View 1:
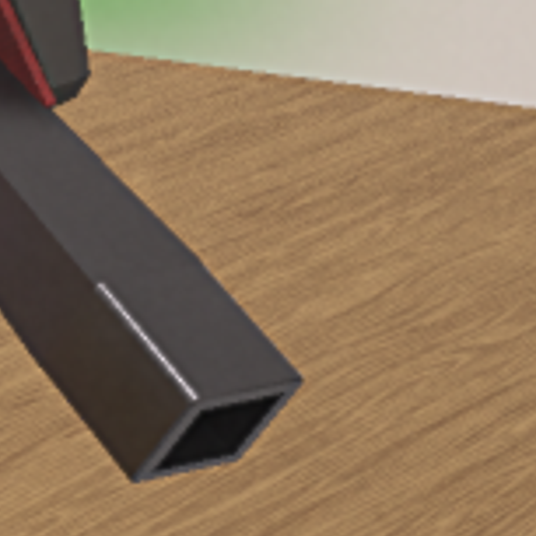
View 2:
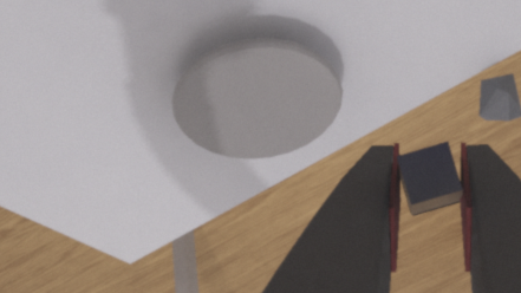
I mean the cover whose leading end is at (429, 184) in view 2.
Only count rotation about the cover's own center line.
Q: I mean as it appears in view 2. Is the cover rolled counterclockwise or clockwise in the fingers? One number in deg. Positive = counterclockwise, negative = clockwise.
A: 16.0

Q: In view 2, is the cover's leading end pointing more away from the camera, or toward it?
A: away

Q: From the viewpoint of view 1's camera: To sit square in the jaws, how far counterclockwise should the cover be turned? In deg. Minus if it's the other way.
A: 16.0
